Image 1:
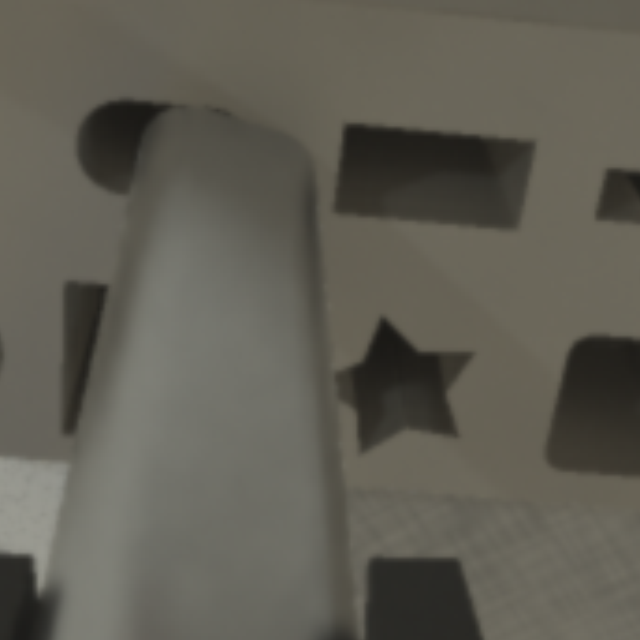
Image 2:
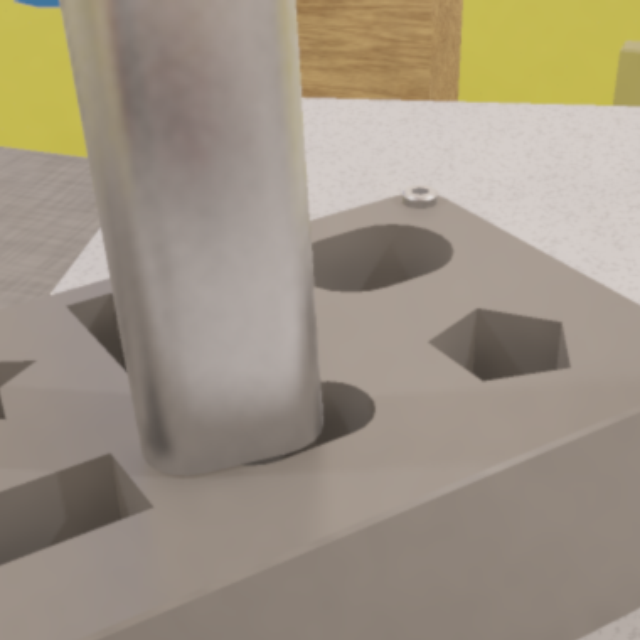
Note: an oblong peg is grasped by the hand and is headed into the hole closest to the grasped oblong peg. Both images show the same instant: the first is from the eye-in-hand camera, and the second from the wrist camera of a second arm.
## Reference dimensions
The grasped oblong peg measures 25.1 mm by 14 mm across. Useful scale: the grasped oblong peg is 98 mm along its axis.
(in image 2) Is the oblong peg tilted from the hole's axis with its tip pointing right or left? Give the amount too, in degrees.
1.9 degrees right
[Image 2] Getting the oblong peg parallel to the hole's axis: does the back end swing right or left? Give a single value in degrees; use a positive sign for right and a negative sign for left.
1.9
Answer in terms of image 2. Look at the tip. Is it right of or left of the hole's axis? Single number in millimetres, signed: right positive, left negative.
-8.0
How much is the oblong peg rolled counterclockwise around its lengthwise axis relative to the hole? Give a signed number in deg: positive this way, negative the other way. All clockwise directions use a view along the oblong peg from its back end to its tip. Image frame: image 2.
-13.2
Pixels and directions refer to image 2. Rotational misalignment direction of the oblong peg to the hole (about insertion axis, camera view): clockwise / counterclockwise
clockwise
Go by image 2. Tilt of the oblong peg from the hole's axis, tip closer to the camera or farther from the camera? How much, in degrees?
0.5 degrees closer
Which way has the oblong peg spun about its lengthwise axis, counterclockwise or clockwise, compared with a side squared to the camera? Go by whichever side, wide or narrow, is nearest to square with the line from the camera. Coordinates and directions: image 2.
counterclockwise
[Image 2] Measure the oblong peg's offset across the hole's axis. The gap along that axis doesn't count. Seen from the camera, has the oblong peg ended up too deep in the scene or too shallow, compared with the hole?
Too shallow
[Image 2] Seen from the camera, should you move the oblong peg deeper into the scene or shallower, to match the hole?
Deeper
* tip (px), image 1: [228, 164]
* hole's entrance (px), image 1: [167, 152]
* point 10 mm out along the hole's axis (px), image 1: [160, 182]
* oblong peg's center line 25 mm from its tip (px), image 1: [223, 251]
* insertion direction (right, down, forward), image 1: [-0.01, -0.43, 0.90]
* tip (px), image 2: [232, 434]
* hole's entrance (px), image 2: [290, 421]
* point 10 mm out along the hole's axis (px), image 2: [287, 359]
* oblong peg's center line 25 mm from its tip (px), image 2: [212, 268]
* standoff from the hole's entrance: 0.7 mm
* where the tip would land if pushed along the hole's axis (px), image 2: [233, 439]
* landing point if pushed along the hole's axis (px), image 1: [228, 162]
